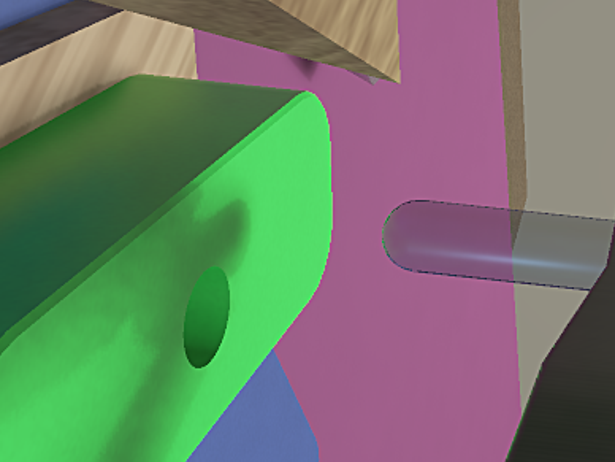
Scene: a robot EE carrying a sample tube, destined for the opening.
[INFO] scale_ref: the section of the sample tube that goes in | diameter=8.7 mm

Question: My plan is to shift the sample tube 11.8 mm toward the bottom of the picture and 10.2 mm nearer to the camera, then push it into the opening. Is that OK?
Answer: Yes. It's already straight, so go ahead.
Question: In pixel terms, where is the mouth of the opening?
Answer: (207, 316)
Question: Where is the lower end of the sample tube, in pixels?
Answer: (384, 232)
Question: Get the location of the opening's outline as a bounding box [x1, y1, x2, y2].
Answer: [183, 266, 230, 368]
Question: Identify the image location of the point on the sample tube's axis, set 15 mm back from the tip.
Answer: (507, 245)
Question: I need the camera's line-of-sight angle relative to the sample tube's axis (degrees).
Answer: 74.3
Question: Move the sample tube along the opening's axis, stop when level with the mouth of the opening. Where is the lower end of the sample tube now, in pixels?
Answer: (259, 218)
